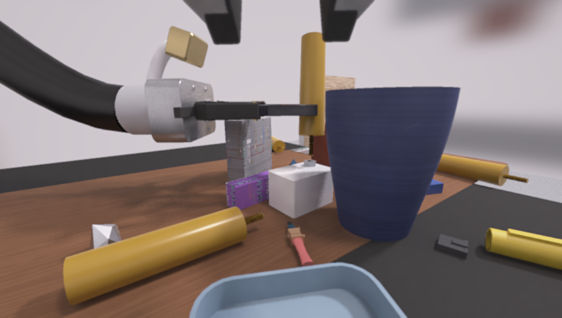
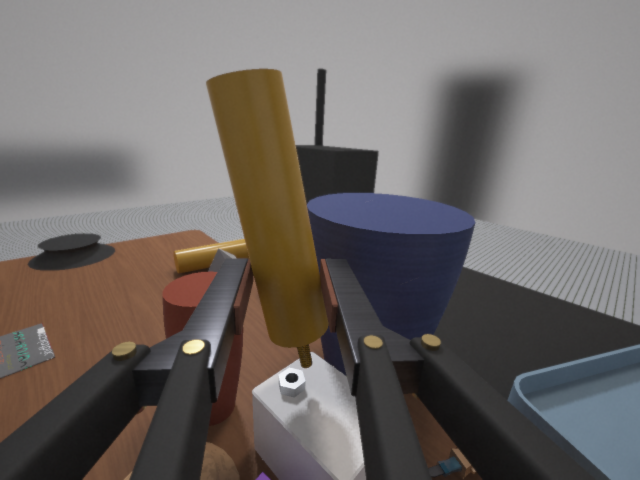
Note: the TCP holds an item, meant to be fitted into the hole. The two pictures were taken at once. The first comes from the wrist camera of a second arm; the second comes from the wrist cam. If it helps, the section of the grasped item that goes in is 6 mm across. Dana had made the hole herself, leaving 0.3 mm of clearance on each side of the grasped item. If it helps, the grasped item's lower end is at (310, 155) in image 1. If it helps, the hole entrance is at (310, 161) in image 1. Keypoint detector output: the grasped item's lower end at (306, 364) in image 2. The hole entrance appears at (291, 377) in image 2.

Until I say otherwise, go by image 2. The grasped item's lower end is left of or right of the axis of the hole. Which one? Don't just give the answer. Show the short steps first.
Leading end at (306, 364), hole at (291, 377)
Gap along the axis ≈ 8.0 mm
Pushed straight in, it lands at (306, 377)
Its miss has a component of 14.3 px right
Scale that way ≈ 2.05 px/mm
Offset = 14.3 / 2.05 = 7.0 mm
=> right

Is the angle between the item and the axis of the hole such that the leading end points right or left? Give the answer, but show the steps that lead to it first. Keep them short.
Leading end at (306, 364)
50 mm back along its center line: (286, 271)
If it were straight, that would be at (310, 270)
The difference has a component of 24.0 px left
At about 2.36 px/mm, that's 24.0 / 2.36 = 10.2 mm
Its top leans asin(10.2 / 50) = 12° that way, so its leading end points right
=> right

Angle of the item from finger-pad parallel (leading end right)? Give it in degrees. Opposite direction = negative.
12

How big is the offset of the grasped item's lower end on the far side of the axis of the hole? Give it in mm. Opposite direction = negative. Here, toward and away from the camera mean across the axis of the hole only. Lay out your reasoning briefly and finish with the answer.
Image 2: leading end at (306, 364), hole at (291, 377)
Image 1: leading end at (310, 155), hole at (310, 161)
Let g be the gap along the axis, d the offset away from image 2's camera, and s the offset to the right in image 2
s ≈ 7.0 mm
In image 2 it looks 5.8 mm out along the axis: 0.71 g + 0.71 d - 0.02 s = 5.8
In image 1 it looks 0.8 mm across the axis (right is positive): 1.0 d + 0.05 s = 0.8
Solving: g = 7.9 mm, d = 0.4 mm
=> 0.4
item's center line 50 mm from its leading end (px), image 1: (311, 108)
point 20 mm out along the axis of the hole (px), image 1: (310, 143)
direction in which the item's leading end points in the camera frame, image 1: [-0.01, 1.00, 0.05]
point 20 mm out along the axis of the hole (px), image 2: (292, 344)
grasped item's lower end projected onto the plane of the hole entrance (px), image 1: (310, 162)

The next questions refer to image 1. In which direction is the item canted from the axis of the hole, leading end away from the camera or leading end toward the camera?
toward

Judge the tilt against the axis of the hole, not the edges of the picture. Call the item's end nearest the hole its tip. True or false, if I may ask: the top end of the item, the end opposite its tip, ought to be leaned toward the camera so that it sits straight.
True
